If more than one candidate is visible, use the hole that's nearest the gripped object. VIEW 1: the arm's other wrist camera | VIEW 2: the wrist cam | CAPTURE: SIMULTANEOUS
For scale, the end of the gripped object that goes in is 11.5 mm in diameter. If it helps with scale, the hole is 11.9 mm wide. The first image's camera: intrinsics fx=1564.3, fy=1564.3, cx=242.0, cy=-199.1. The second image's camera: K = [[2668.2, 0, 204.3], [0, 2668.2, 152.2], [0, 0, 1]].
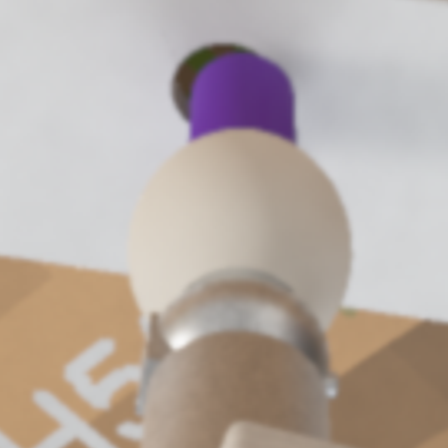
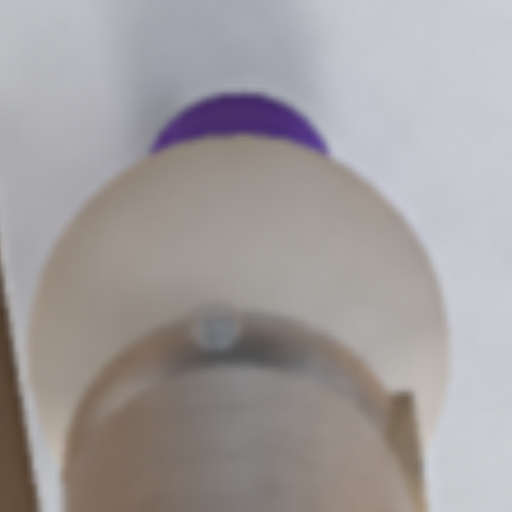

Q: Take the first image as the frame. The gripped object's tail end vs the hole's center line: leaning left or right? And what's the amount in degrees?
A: 0°
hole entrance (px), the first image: (224, 89)
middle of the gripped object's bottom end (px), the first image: (243, 96)
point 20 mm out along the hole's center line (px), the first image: (219, 194)
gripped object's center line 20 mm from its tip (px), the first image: (241, 201)
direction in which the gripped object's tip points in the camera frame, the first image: [0.01, -0.35, 0.94]
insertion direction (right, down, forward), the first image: [0.01, -0.35, 0.94]
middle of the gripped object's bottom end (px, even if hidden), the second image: (239, 180)
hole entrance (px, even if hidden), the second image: (241, 213)
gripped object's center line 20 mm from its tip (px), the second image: (238, 296)
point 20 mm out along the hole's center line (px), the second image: (240, 332)
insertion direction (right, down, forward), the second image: [0.01, -0.30, 0.95]
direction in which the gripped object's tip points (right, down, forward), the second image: [0.01, -0.30, 0.95]
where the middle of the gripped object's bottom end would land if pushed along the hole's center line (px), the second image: (239, 178)
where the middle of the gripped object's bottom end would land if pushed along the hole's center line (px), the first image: (243, 94)
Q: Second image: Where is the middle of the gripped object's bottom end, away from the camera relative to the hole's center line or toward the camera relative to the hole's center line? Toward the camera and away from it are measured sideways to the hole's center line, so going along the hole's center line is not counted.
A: toward
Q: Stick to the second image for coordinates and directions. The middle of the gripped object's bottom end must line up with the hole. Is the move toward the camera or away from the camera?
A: away
